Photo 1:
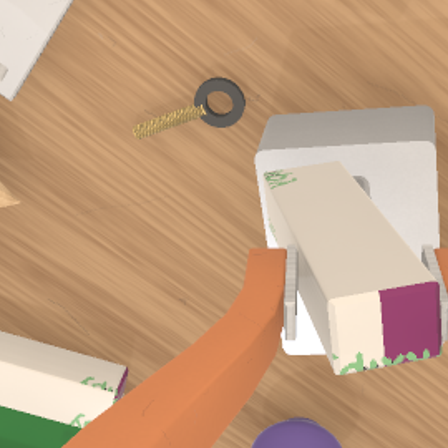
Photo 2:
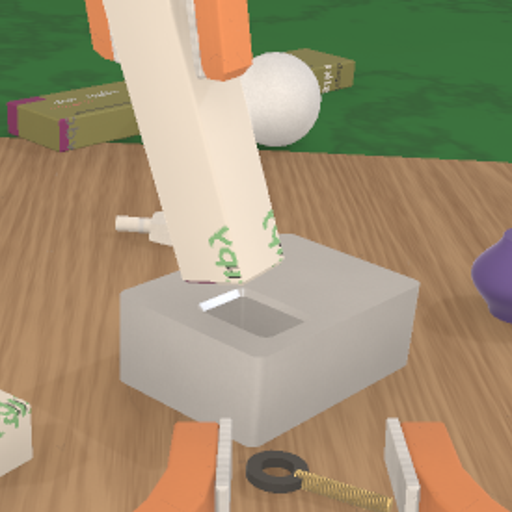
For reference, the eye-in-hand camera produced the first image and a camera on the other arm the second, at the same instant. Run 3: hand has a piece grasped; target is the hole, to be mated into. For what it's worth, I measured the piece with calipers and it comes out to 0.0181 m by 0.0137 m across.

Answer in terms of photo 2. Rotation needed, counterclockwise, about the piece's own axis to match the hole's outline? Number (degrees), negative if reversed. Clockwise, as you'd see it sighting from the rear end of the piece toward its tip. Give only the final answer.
1
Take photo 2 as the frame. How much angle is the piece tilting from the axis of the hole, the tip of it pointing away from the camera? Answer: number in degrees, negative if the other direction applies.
-6
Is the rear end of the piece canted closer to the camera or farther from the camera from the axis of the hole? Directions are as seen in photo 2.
Farther
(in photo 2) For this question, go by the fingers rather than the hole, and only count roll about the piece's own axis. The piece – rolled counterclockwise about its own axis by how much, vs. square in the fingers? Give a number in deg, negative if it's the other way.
6
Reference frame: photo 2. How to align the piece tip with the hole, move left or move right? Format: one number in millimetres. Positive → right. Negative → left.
4.9
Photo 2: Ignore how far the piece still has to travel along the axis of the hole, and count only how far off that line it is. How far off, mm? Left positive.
4.9 mm
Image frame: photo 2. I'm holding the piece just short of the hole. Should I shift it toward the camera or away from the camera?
I should shift it away from the camera.
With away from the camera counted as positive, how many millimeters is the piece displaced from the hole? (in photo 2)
-10.7 mm
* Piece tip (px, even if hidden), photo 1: [304, 193]
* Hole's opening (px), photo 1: [327, 209]
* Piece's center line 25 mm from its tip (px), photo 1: [327, 231]
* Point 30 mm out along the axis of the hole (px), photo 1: [316, 273]
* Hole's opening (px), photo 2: [254, 311]
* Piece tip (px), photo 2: [234, 273]
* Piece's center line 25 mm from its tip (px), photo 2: [202, 155]
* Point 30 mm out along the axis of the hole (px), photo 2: [264, 181]
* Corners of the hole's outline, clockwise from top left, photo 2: [200, 306], [243, 289], [307, 316], [265, 335]
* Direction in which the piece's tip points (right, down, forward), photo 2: [0.24, 0.87, 0.43]
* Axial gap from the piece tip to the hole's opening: 13.3 mm
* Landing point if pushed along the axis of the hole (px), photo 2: [230, 330]
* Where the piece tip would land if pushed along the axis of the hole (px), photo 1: [309, 168]
